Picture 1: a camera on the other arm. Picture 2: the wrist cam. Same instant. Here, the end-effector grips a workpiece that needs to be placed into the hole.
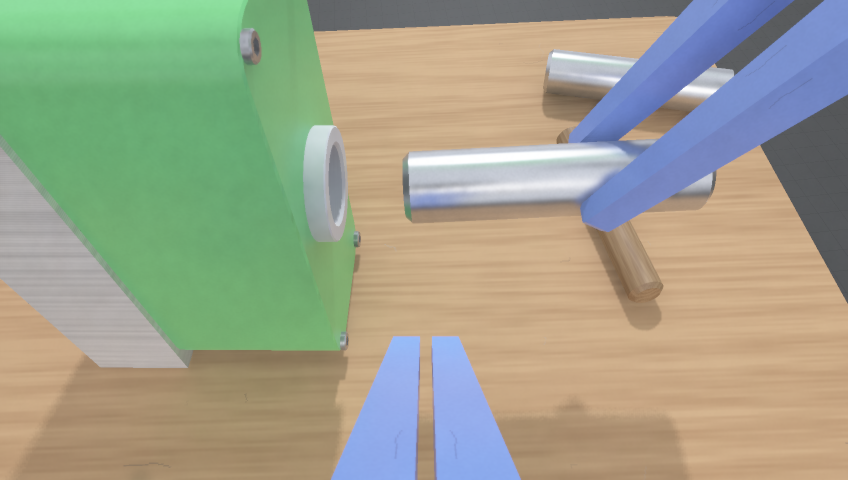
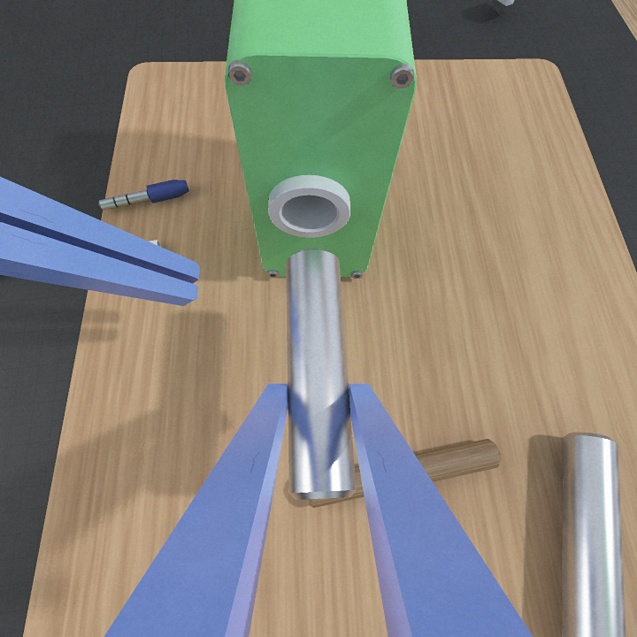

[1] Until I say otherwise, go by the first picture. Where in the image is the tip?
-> [404, 188]

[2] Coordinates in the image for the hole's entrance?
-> [337, 184]

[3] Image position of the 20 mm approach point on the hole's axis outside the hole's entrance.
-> [403, 183]

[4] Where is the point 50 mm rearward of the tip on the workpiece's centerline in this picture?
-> [568, 179]

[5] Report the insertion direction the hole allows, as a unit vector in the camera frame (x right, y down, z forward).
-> [-1.00, 0.00, 0.04]

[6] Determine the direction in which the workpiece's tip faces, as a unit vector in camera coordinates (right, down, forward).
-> [-1.00, 0.05, 0.03]

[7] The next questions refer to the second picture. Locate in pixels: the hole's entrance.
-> [309, 214]

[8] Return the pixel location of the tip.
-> [312, 260]

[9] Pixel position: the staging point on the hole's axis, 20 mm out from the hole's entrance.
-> [308, 255]

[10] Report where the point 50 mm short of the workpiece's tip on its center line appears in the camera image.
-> [317, 378]

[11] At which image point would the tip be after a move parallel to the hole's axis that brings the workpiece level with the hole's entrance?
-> [312, 219]

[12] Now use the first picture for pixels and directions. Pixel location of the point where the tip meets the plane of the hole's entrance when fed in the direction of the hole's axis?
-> [340, 188]

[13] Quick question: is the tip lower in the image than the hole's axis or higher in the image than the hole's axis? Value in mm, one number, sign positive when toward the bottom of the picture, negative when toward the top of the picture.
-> 1

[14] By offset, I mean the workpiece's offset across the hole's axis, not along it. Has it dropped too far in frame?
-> Yes

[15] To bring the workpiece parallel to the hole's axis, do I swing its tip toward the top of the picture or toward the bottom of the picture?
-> up

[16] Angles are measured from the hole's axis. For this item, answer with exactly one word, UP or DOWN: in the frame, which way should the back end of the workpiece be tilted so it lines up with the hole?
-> DOWN

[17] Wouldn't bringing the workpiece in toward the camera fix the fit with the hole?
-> Yes

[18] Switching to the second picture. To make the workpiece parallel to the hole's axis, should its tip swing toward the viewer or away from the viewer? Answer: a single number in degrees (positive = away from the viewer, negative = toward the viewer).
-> -1

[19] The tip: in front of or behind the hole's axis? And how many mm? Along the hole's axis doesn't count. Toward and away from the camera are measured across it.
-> behind, 3 mm

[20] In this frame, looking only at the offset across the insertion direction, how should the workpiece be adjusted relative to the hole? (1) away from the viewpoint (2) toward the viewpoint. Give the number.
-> 2
